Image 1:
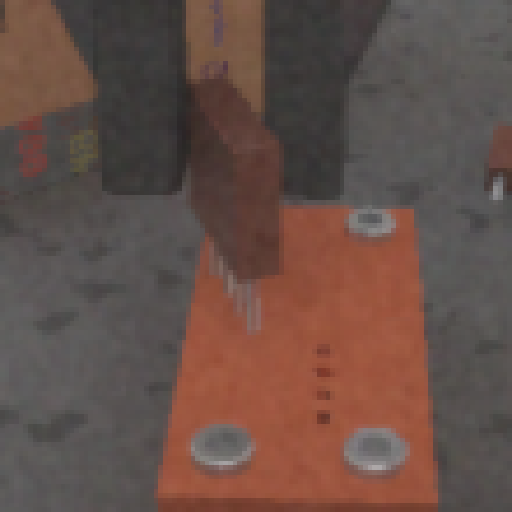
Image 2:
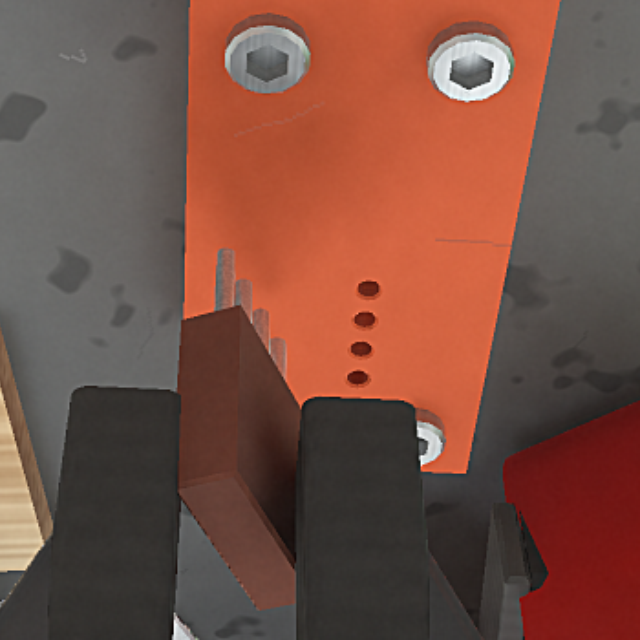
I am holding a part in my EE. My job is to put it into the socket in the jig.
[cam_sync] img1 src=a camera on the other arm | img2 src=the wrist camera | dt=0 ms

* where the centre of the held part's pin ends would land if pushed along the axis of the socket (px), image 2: (252, 262)
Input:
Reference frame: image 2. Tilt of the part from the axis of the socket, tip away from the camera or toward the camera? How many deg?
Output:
toward, 1.2°
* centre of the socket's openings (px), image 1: (323, 382)
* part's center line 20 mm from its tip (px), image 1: (230, 129)
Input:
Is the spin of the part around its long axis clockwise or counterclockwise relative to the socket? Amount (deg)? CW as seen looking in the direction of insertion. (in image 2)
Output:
counterclockwise, 24.0°
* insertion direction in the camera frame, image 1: [-0.02, 0.85, 0.52]
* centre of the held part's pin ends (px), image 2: (252, 299)
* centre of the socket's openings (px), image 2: (363, 336)
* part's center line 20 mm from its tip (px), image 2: (247, 520)
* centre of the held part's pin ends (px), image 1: (235, 301)
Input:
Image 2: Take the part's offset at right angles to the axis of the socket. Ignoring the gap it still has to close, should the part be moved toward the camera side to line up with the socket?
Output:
No
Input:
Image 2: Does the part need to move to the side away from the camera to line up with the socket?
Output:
Yes
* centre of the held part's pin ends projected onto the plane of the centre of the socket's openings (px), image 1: (236, 333)
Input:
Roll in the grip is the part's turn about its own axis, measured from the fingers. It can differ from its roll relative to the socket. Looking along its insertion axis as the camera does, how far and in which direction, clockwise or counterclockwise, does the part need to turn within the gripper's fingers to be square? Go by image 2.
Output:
It needs to turn 24.0° clockwise in the fingers.
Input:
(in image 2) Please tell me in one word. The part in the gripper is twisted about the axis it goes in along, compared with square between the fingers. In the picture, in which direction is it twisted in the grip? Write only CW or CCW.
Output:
CCW
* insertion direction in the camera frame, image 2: [0.05, -0.63, 0.78]
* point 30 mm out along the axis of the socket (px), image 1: (328, 109)
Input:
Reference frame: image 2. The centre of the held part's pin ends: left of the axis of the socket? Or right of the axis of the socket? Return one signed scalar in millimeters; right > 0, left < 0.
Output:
-8.6
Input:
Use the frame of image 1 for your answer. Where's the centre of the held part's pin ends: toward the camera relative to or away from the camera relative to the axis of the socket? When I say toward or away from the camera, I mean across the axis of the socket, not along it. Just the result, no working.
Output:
away
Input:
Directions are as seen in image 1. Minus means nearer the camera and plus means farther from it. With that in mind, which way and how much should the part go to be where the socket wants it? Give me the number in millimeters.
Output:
-8.3 mm
